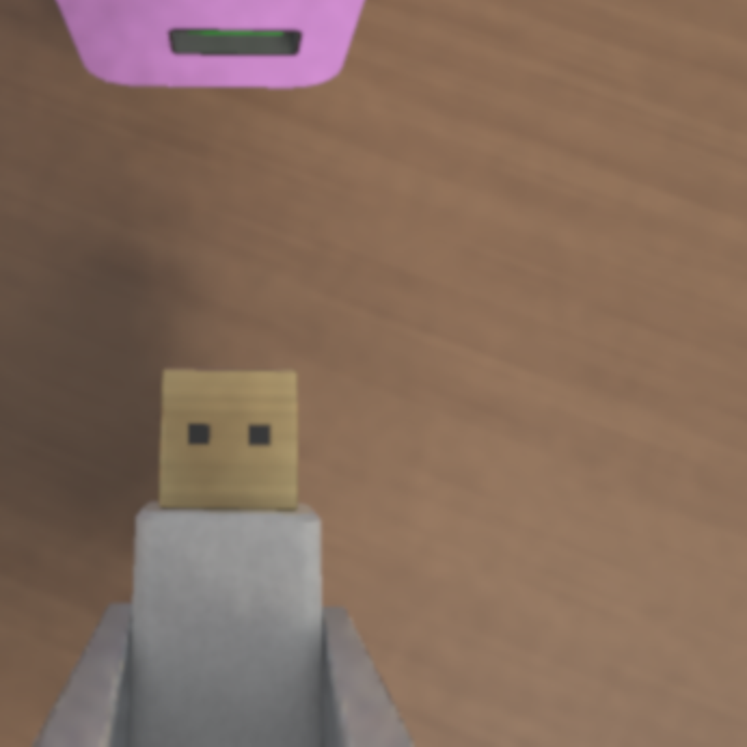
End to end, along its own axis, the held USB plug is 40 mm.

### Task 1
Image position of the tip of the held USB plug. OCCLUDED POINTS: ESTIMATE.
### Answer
[230, 369]

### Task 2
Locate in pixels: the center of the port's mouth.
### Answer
[235, 42]

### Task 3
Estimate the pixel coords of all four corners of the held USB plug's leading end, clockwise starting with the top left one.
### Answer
[162, 367], [297, 369], [293, 371], [166, 369]

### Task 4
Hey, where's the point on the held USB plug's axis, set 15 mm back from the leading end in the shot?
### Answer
[227, 543]

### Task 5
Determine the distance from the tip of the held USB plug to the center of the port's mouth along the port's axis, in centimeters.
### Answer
3.26

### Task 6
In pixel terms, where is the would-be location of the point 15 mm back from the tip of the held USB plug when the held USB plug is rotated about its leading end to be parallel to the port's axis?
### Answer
[227, 543]

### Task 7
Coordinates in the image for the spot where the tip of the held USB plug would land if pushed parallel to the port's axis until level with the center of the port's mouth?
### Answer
[234, 42]

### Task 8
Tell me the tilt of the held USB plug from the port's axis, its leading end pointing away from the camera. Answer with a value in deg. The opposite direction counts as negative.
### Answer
0.0

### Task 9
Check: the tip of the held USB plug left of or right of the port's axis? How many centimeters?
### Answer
0.01 cm left

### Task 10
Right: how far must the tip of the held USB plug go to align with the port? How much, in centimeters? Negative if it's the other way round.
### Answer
0.01

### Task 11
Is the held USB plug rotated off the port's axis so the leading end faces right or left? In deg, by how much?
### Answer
0.0 degrees

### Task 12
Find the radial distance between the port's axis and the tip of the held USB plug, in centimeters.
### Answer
0.01
